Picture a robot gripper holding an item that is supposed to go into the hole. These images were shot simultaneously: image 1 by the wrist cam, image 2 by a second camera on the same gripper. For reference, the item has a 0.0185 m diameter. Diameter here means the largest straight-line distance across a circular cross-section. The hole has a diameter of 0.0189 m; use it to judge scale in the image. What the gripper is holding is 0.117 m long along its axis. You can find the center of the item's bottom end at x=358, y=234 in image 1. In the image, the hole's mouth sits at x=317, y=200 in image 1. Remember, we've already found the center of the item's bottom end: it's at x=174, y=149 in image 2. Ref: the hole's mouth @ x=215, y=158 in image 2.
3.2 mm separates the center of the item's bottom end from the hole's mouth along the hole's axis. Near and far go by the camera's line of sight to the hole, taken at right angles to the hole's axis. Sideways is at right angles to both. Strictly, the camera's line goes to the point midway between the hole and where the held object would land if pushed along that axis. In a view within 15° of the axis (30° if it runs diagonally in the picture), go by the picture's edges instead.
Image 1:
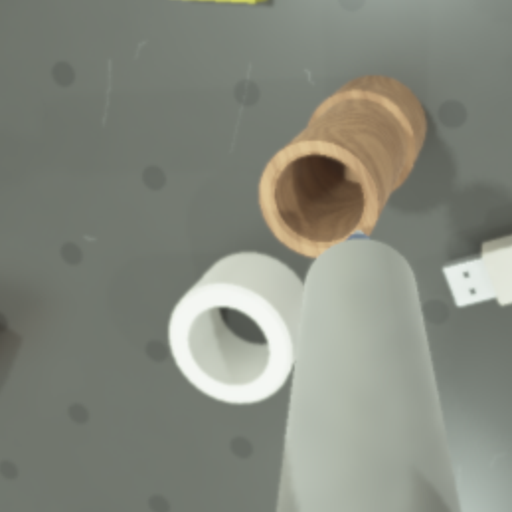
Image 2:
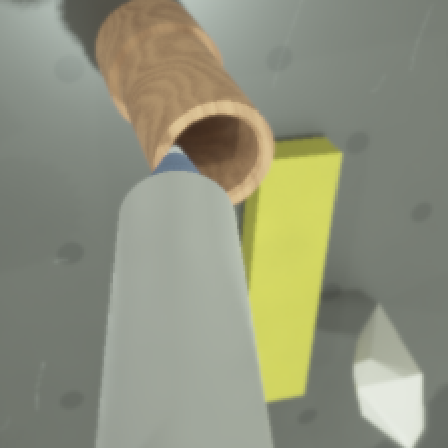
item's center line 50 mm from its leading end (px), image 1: x=364, y=402
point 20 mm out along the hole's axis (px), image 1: x=286, y=241
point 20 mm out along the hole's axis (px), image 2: x=249, y=217
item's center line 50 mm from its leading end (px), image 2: x=181, y=357
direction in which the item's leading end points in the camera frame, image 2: [-0.03, -0.40, 0.91]
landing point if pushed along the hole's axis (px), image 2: x=170, y=141
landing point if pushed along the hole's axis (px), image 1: x=361, y=228

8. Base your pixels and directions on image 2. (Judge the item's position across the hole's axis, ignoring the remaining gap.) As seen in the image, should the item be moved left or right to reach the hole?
Right

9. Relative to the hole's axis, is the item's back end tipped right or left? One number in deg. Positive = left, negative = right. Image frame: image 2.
12

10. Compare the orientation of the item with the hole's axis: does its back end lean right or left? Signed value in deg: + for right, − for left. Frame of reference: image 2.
-12

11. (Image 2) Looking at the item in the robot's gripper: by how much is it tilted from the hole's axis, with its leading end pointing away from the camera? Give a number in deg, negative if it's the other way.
6

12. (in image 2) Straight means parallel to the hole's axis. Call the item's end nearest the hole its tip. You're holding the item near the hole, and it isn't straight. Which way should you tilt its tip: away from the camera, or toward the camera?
toward

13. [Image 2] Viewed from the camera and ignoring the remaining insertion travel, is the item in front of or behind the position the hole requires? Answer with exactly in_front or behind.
in_front

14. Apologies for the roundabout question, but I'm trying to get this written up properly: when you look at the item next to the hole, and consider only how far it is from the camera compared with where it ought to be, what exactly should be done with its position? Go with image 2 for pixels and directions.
Move it farther from the camera

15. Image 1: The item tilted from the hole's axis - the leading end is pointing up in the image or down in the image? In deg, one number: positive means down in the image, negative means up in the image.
0
